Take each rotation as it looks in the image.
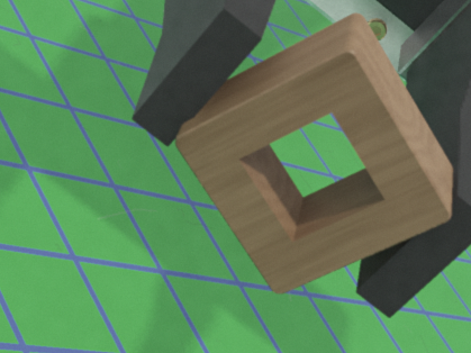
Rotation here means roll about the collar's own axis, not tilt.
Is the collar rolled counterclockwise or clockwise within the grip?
clockwise
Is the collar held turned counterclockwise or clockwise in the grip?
clockwise
